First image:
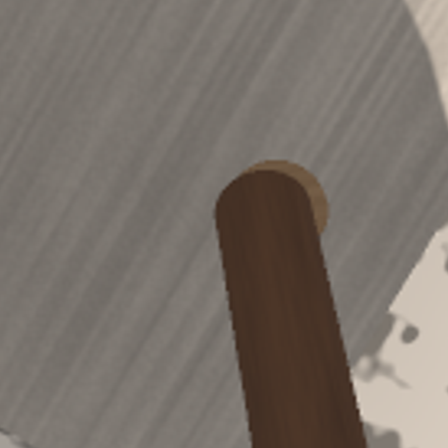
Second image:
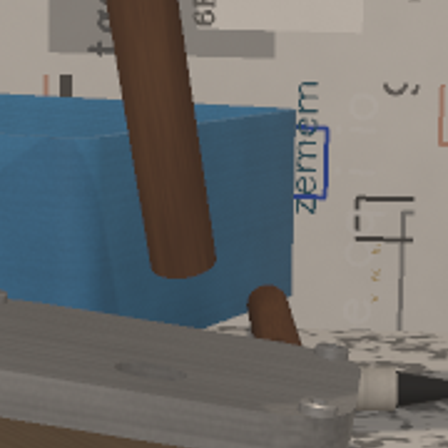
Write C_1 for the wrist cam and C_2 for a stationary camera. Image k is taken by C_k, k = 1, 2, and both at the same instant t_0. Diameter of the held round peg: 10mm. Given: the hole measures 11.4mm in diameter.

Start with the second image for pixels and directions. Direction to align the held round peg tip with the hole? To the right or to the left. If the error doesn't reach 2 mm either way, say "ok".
Left
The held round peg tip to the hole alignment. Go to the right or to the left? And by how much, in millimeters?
Left, 2.6 mm
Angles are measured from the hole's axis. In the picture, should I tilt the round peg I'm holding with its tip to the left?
Yes
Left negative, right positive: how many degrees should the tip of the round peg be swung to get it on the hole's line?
-15°
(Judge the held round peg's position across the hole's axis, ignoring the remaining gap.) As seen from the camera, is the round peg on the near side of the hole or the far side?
far
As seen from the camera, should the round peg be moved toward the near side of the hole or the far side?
near
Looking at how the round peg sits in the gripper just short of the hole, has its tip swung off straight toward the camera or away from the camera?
Its tip has swung 21° away from the camera.
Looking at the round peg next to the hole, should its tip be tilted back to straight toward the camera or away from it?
Its tip should be tilted back toward the camera.
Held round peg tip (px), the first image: [263, 211]
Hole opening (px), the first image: [277, 210]
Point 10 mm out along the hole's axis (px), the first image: [267, 226]
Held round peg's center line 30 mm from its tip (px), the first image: [297, 384]
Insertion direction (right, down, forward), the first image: [0.02, -0.24, 0.97]
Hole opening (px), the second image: [151, 370]
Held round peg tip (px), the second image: [183, 262]
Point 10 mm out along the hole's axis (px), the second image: [159, 306]
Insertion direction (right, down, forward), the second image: [-0.16, 0.95, 0.26]
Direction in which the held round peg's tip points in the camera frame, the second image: [0.10, 0.80, 0.59]
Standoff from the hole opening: 17.1 mm
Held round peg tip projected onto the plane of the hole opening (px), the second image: [168, 372]
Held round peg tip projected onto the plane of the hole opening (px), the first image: [279, 186]
